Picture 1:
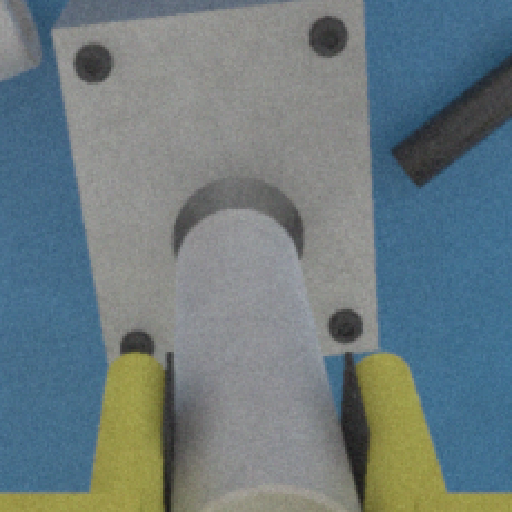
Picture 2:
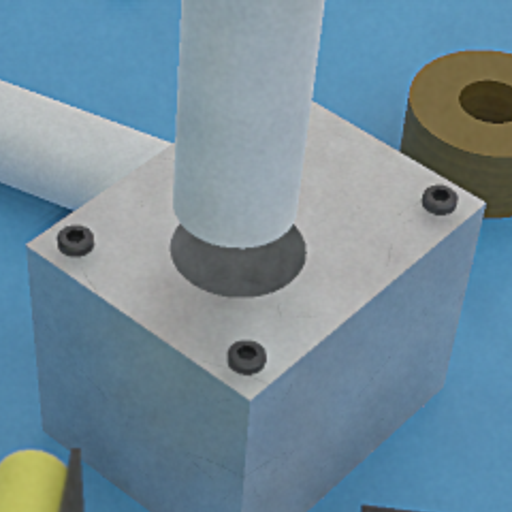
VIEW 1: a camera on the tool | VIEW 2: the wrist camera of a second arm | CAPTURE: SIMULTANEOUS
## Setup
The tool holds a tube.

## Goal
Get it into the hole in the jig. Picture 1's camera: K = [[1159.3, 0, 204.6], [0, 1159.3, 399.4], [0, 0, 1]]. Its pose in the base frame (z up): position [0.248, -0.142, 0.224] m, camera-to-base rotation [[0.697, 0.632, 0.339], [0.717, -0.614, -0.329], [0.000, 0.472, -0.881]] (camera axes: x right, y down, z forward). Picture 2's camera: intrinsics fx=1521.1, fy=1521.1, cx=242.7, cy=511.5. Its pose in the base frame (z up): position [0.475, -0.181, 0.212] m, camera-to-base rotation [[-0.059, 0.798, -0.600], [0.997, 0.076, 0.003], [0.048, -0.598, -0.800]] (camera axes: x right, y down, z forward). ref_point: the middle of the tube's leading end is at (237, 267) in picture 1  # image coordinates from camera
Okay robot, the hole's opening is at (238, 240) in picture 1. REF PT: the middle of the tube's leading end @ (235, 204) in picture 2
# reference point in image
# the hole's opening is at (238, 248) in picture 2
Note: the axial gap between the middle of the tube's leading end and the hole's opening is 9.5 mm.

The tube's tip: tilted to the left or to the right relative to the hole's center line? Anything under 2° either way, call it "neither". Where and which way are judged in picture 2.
neither
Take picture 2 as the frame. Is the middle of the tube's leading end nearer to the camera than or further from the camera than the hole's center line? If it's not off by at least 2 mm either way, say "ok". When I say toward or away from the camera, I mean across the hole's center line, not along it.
ok
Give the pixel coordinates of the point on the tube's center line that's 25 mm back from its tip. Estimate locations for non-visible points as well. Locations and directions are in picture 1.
(244, 332)
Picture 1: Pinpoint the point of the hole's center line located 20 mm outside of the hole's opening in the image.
(241, 288)
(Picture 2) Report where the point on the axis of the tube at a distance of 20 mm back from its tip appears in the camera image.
(244, 97)
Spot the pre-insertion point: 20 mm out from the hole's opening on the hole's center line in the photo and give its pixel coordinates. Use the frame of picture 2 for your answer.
(244, 148)
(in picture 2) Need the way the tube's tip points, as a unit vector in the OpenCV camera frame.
[-0.07, 0.60, 0.80]
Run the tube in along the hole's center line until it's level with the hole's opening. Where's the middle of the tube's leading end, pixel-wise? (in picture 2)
(232, 250)
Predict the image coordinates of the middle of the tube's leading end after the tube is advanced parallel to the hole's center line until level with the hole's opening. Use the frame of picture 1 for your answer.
(235, 245)
